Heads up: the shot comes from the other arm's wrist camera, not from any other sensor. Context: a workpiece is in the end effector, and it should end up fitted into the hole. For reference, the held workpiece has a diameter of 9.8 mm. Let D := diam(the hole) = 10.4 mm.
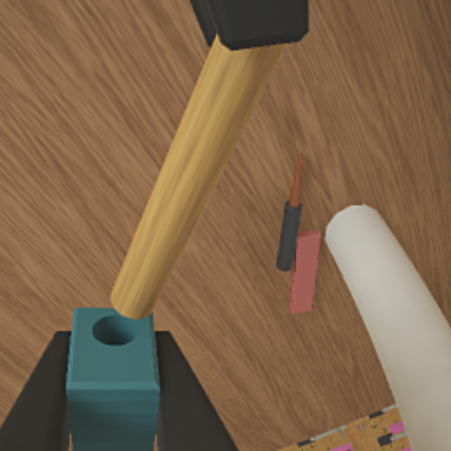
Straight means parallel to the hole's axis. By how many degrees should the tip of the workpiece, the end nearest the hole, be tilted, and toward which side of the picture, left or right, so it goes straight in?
15° to the right
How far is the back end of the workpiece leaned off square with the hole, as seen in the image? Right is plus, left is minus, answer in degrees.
15°
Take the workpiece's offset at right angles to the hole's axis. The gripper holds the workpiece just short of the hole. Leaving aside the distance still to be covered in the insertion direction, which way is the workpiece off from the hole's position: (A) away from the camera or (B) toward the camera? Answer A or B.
A
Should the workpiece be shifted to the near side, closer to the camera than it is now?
Yes
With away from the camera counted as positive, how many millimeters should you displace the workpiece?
-2.1 mm
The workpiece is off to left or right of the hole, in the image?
Right
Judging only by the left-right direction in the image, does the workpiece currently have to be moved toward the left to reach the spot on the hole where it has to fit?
Yes
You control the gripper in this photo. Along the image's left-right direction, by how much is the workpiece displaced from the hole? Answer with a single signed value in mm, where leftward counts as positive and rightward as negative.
-3.7 mm
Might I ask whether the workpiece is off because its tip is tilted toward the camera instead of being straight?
No
